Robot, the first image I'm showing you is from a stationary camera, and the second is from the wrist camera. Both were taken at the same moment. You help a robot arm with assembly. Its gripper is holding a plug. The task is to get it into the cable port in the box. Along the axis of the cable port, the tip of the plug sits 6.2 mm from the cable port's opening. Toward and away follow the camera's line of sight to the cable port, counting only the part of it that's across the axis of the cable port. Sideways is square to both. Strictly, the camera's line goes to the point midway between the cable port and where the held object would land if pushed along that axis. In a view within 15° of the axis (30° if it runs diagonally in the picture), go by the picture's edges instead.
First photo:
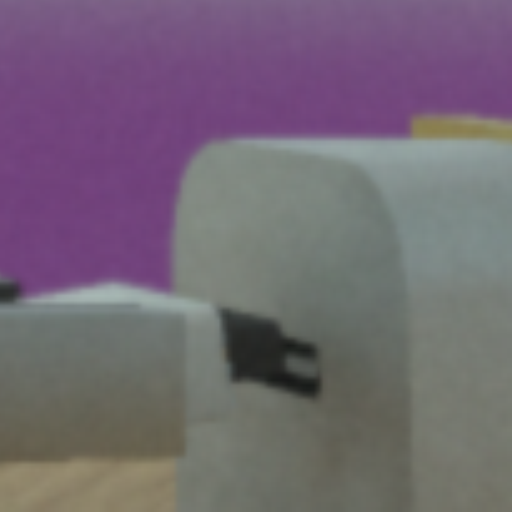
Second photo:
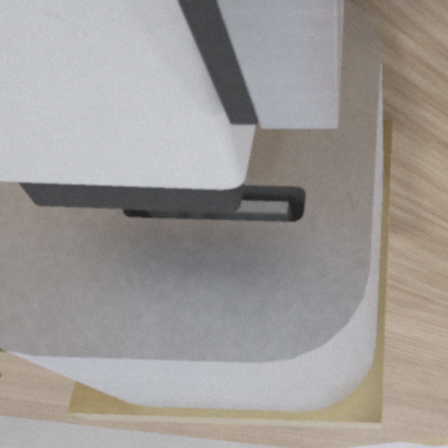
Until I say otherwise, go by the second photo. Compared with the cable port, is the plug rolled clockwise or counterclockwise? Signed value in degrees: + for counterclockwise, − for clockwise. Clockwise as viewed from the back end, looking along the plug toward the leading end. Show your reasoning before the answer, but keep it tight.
Across its leading end, its midline runs from [39, 190] to [242, 197]
Matched to the cable port, that would run from [40, 187] to [242, 199]
So it's rolled about 2° counterclockwise
So: 2
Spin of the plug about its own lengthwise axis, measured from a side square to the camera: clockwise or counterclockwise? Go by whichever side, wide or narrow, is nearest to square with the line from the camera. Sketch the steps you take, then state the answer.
Across its leading end, its midline runs from [39, 190] to [242, 197]
Square to the camera, that would run from [36, 232] to [235, 159]
So it's rolled about 32° clockwise
So: clockwise
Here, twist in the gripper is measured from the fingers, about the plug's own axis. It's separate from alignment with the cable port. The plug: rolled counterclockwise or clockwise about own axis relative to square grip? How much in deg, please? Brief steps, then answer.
Across its leading end, its midline runs from [39, 190] to [242, 197]
Square in the fingers, that would run from [39, 189] to [242, 197]
So it's rolled about 0°
So: 0 degrees
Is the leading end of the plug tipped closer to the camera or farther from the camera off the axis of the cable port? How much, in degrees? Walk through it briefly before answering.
If it were straight, the plug would be seen about 41° from end-on
It's seen about 46° from end-on
Its back end leans 46 - 41 = 5° farther from the camera, so its leading end points closer to the camera
So: closer, 5 degrees
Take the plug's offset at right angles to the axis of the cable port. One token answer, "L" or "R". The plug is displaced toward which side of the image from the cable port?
L
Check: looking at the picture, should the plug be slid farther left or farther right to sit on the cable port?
Farther right
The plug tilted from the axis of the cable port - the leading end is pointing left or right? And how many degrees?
left, 8 degrees
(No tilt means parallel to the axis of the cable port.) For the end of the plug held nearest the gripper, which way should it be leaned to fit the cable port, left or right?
left
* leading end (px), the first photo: [236, 335]
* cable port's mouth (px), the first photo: [264, 358]
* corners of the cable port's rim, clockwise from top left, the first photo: [211, 317], [319, 345], [320, 402], [212, 370]
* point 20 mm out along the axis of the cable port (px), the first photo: [83, 364]
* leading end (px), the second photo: [142, 193]
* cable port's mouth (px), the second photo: [215, 201]
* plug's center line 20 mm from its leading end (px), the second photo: [57, 27]
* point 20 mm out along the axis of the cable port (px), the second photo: [148, 82]
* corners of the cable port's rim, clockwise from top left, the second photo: [130, 181], [307, 186], [303, 222], [120, 217]
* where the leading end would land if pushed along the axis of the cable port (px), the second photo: [163, 221]
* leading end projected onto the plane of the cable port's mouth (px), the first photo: [292, 333]
